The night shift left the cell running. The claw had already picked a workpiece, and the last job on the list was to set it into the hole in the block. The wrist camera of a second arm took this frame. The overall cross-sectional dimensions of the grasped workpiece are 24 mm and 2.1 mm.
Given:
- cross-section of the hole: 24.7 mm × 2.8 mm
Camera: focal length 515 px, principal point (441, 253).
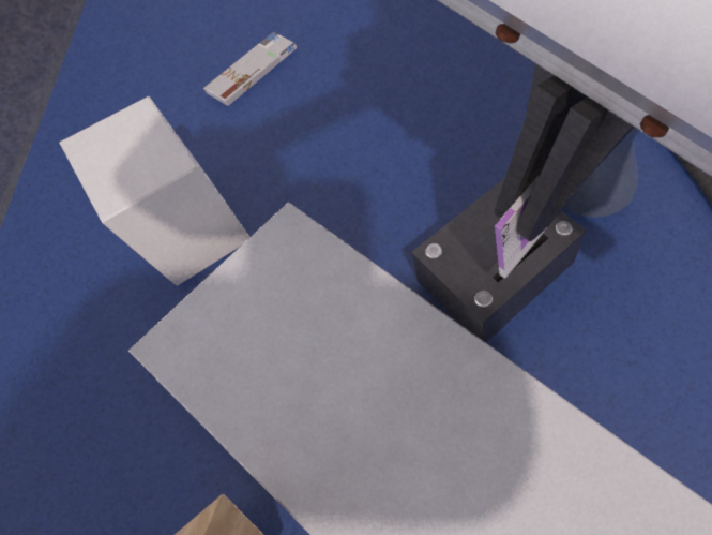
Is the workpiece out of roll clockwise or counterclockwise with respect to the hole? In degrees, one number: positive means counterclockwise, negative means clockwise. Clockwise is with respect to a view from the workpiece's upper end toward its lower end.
7
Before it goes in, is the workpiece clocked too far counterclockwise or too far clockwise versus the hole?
counterclockwise
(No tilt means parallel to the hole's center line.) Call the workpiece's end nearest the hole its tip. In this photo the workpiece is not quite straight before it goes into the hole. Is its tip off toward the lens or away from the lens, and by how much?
Away from the lens, 5°
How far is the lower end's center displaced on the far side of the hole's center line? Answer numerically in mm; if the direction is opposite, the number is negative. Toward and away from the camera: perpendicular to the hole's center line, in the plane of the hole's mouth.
-6
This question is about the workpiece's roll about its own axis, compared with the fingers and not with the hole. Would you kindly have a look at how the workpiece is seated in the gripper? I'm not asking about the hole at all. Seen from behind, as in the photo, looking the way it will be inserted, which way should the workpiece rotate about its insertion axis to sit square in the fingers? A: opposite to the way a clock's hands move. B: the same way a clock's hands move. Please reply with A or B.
B
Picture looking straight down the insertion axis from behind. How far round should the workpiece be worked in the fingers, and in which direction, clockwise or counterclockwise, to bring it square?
2° clockwise
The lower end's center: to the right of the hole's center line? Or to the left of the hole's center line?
Right
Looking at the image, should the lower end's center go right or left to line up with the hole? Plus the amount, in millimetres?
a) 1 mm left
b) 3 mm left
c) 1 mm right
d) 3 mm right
a
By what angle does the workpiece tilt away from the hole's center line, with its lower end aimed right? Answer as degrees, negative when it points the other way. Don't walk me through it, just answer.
4
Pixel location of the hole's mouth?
(521, 257)
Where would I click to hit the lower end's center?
(526, 247)
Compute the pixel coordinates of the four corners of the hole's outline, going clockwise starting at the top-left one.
(492, 277), (543, 233), (549, 238), (498, 282)
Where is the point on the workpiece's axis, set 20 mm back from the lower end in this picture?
(527, 215)
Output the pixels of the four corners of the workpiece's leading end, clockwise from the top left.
(547, 217), (553, 220), (505, 278), (499, 274)
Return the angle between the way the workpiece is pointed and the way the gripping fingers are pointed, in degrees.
24
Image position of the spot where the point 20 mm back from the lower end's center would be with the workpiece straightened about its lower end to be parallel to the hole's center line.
(533, 210)
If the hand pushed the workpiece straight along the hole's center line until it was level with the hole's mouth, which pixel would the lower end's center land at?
(521, 272)
